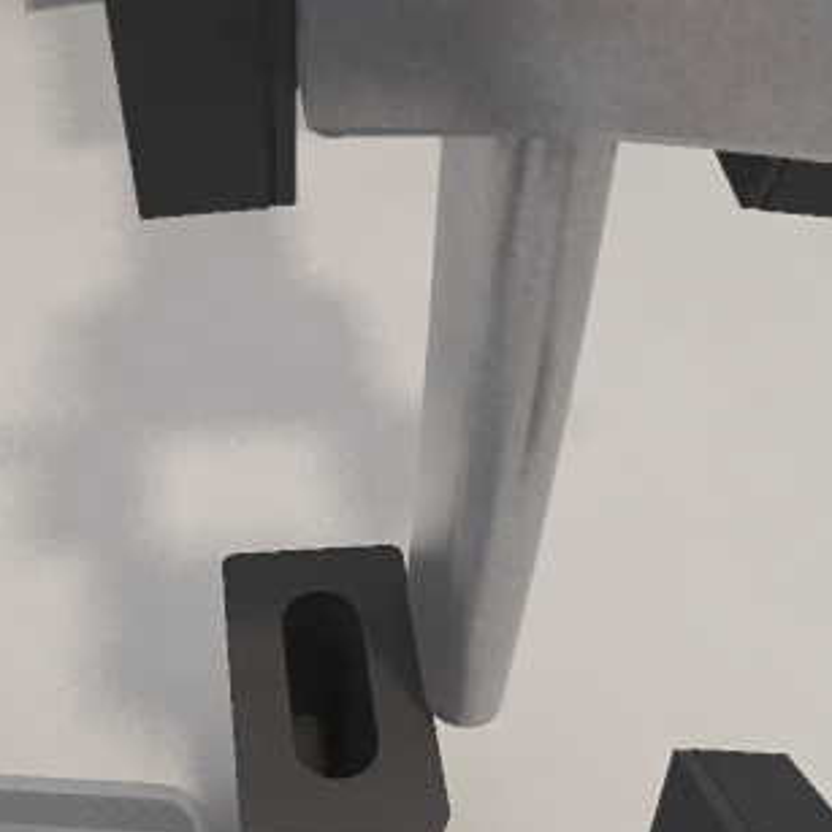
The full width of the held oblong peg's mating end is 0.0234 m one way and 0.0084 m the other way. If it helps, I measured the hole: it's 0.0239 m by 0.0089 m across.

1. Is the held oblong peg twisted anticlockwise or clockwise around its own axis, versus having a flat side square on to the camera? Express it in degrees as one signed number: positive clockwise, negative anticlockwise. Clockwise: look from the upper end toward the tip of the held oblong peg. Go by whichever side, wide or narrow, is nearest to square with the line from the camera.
-16
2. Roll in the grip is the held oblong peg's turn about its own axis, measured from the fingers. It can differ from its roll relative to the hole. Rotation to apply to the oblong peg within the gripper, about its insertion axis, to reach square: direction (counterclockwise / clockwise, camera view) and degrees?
counterclockwise, 2°
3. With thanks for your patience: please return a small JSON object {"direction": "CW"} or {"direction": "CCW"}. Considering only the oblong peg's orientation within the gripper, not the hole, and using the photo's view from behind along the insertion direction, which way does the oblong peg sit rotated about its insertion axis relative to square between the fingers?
{"direction": "CW"}
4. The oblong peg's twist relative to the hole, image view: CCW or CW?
CW
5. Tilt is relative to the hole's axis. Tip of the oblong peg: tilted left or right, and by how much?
Right by 3°
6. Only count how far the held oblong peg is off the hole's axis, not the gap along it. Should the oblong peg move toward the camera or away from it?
toward
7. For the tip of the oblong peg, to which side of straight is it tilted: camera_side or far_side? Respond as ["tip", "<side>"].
["tip", "camera_side"]
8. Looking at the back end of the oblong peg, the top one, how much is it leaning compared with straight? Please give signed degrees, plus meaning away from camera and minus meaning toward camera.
+4°
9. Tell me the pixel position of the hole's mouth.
(328, 680)
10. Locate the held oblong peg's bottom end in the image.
(453, 640)
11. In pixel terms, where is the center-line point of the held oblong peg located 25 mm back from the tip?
(478, 471)
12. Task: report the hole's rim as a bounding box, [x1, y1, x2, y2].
[282, 591, 378, 778]
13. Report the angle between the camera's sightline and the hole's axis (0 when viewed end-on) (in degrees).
31
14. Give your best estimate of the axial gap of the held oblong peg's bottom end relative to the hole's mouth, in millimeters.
1.2
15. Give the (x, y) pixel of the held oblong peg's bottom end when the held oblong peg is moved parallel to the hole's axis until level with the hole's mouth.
(451, 646)
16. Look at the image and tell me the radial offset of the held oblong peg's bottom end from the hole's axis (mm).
14.6
